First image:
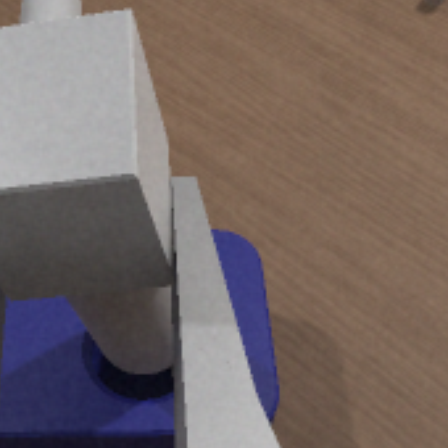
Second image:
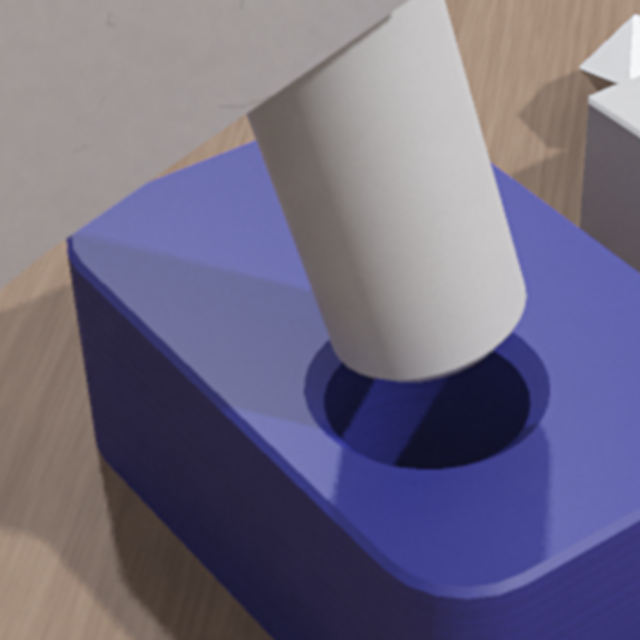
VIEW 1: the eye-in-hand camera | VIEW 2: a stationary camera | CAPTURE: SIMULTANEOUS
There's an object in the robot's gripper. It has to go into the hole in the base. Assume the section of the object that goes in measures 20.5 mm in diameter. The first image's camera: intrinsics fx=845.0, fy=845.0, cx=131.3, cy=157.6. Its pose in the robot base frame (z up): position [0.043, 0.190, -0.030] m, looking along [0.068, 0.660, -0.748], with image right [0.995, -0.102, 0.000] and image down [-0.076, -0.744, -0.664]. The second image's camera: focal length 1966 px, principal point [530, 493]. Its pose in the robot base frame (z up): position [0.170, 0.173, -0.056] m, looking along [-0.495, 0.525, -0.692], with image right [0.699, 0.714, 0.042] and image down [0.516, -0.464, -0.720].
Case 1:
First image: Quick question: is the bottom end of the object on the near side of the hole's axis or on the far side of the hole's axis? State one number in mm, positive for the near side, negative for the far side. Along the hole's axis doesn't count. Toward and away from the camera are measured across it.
0.0
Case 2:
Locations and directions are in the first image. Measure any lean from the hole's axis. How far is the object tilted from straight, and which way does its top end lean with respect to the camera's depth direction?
11 degrees, top end toward the camera
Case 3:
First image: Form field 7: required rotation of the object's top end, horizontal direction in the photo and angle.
Right, 10°
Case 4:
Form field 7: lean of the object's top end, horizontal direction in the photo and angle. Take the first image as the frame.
Left, 10°
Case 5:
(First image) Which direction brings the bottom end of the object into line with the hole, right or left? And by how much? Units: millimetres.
0.8 mm left
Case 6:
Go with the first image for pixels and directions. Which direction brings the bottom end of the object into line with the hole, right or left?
left
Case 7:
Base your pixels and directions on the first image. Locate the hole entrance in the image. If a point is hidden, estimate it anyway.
[142, 347]
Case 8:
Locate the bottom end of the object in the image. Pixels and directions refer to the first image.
[146, 327]
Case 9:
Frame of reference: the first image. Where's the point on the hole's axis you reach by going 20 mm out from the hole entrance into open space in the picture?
[143, 297]
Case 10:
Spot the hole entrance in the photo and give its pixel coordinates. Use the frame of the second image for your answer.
[427, 385]
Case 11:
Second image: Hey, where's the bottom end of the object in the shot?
[432, 328]
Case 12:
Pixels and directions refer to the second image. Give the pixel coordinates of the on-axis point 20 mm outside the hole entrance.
[428, 231]
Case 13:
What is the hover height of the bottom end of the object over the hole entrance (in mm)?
8.2
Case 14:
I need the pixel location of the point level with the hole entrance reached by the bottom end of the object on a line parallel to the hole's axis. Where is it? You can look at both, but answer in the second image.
[432, 389]
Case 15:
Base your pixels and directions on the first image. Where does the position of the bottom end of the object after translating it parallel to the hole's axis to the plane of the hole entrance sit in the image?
[146, 347]
